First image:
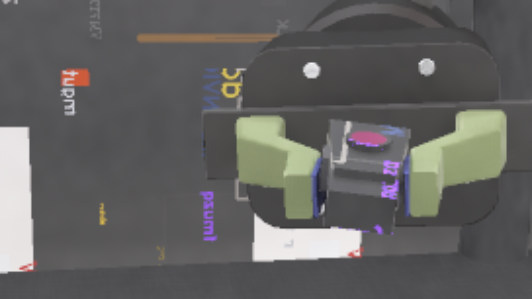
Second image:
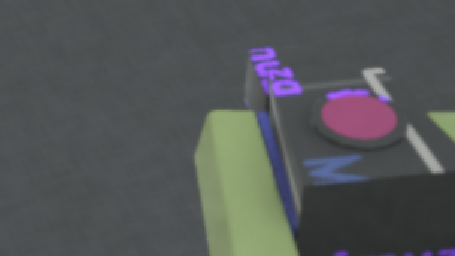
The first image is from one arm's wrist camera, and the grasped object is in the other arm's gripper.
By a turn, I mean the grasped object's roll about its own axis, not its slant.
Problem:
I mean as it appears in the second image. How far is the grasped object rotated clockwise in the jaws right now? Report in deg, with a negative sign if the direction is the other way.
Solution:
-9
